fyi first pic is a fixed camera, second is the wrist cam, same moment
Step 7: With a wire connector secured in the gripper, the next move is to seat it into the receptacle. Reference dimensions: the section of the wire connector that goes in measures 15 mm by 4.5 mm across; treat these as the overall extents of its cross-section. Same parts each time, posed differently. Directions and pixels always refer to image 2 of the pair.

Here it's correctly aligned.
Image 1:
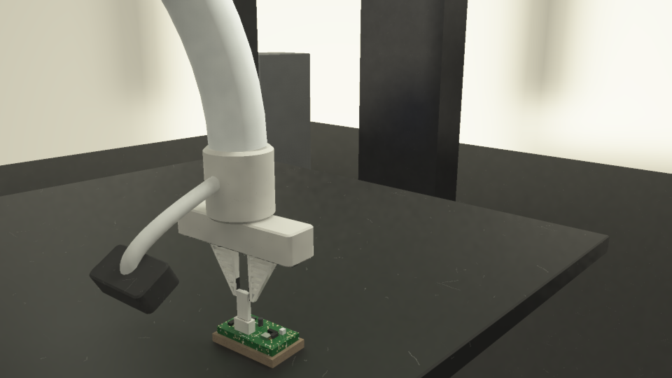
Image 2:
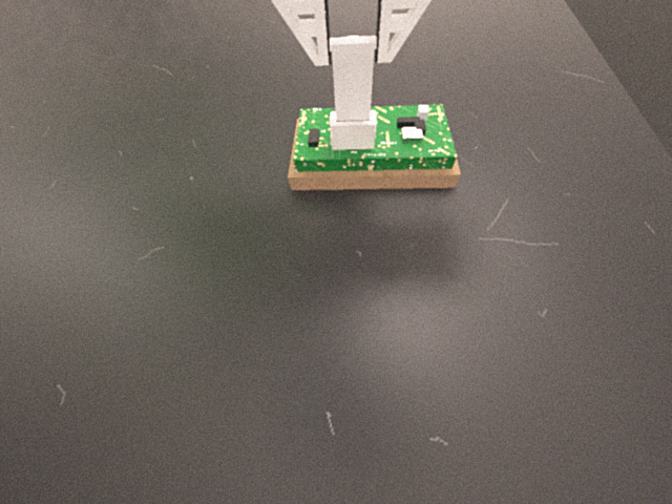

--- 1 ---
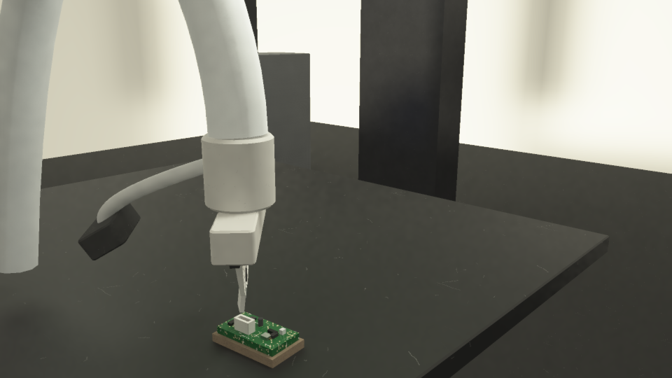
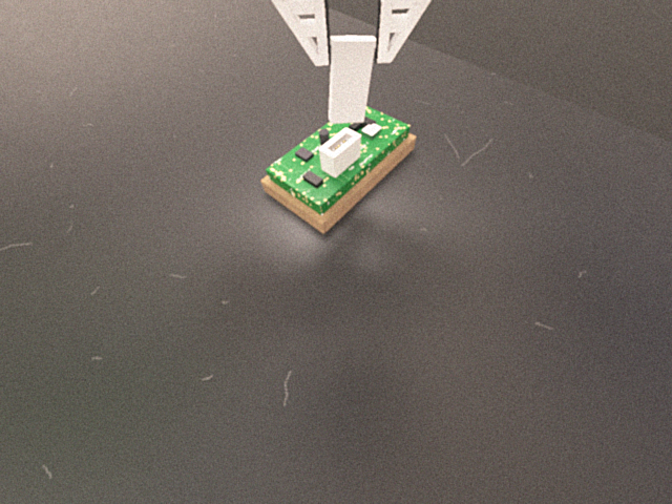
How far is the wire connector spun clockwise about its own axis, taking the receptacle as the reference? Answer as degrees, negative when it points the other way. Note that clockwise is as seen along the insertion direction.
+36

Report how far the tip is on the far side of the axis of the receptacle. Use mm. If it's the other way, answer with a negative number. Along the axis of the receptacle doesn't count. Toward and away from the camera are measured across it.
-2.8

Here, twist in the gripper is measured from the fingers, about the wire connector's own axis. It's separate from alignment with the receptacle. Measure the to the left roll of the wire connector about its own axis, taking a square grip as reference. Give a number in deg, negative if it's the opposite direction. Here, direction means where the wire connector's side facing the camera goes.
-14

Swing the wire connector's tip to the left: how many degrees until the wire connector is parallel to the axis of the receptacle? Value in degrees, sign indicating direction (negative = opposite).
-7

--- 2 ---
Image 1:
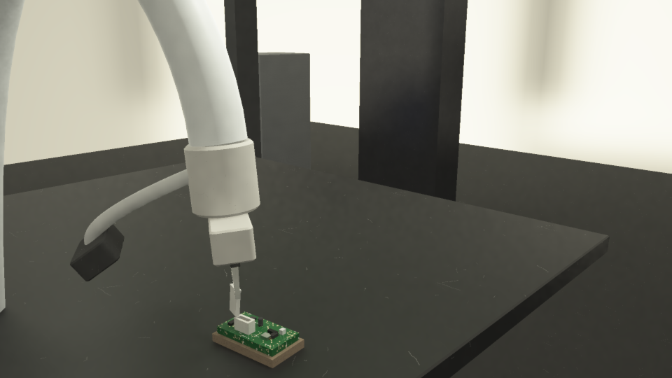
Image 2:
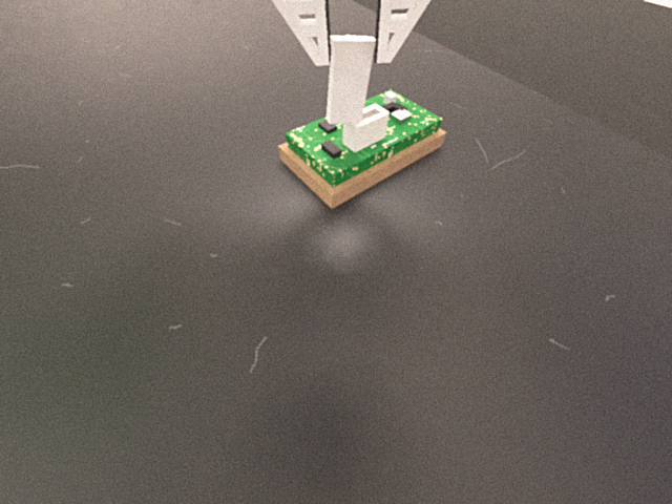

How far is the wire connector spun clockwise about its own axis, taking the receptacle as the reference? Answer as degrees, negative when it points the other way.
+20

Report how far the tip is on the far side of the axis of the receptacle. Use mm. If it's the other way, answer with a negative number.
-9.6

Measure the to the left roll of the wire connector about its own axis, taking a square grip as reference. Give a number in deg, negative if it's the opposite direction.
-21

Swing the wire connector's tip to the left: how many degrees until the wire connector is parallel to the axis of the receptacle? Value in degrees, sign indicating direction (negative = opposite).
-4

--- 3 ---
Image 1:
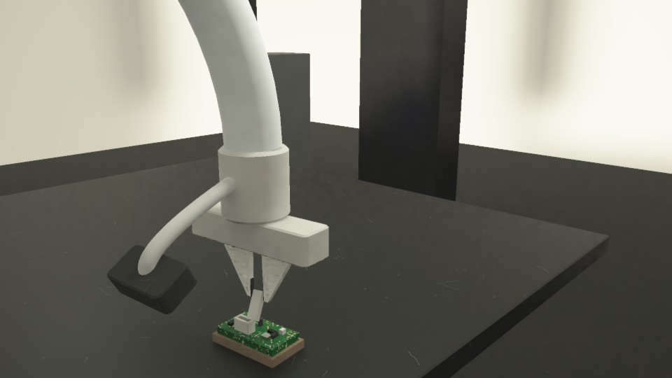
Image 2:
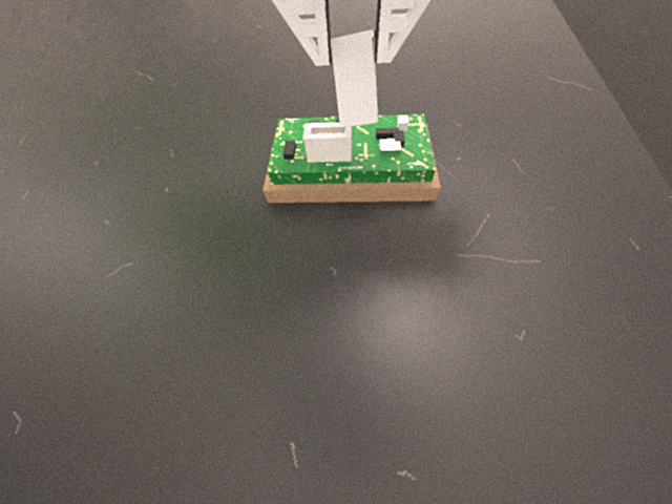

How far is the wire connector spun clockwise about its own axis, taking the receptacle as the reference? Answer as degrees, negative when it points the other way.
+11

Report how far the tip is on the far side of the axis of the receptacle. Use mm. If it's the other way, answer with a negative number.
-2.3

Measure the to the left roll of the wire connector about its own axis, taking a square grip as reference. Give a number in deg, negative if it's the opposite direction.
+13

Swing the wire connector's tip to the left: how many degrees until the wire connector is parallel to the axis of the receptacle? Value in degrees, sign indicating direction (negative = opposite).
+5
